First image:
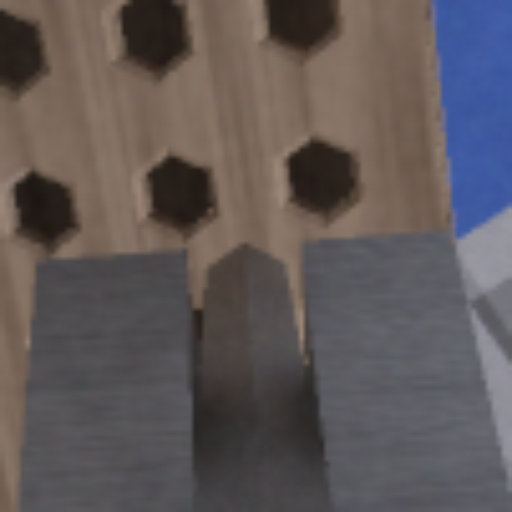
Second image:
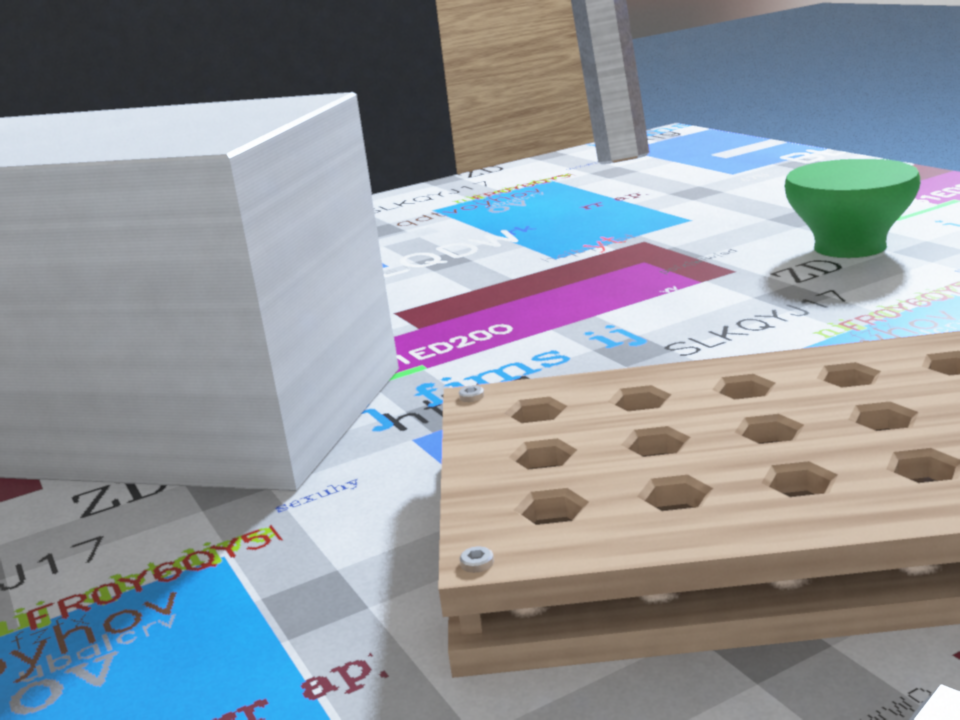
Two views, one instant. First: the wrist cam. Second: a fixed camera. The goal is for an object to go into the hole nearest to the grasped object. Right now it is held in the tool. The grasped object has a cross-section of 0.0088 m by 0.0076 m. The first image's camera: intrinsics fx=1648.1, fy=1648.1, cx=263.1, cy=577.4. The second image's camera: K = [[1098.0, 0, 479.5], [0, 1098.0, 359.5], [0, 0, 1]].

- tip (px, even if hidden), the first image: (246, 287)
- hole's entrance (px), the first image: (317, 179)
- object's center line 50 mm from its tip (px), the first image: (257, 433)
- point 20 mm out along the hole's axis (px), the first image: (295, 222)
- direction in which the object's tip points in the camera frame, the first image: [-0.02, -0.36, 0.93]
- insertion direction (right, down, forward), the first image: [0.15, -0.45, 0.88]
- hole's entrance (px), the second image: (639, 398)
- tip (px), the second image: (624, 160)
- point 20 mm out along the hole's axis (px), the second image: (633, 295)
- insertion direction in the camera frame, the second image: [0.11, 0.92, 0.38]
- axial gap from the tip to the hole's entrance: 44.6 mm
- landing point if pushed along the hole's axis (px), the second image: (639, 401)
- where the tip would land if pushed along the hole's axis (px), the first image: (306, 179)

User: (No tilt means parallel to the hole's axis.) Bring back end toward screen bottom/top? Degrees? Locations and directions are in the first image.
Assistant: Toward screen bottom, 6°

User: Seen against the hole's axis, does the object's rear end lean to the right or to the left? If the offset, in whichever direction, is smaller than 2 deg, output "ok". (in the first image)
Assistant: right

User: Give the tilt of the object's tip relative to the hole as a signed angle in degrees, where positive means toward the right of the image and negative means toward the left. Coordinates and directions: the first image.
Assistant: -10°

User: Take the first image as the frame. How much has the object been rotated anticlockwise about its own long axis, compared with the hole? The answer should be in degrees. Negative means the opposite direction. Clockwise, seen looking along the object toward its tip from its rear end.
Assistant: -4

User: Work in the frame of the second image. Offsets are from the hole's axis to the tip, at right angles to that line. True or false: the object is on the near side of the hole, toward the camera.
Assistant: True

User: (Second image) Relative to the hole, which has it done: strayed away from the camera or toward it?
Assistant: toward

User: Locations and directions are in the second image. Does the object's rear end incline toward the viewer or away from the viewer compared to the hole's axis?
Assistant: away

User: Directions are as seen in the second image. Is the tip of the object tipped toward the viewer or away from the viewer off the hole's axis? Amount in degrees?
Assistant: toward, 10 deg
